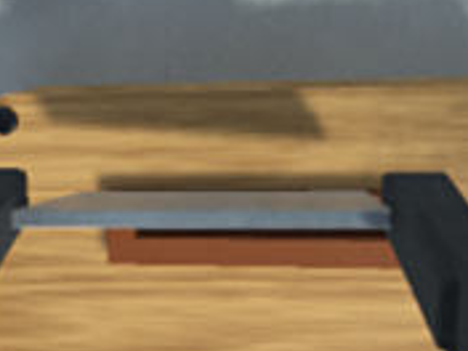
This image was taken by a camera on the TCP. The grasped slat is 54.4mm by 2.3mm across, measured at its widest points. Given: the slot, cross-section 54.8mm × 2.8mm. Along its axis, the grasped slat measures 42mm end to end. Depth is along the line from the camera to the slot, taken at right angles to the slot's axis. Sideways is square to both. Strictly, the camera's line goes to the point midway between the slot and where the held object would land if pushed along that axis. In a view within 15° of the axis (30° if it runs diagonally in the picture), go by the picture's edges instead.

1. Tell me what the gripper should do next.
Swing the grasped slat's back end 10° farther from the camera, pivoting on its leading end. Shift the grasped slat 11.1 mm right and 4.1 mm farther from the camera. Then slide it straight in.
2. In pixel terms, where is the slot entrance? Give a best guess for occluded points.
[266, 231]
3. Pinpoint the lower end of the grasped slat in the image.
[220, 197]
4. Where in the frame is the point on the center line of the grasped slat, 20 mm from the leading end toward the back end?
[211, 205]
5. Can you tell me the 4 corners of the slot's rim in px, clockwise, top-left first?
[134, 223], [406, 225], [407, 239], [134, 236]
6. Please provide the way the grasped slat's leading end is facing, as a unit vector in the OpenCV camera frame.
[0.09, 0.08, 0.99]
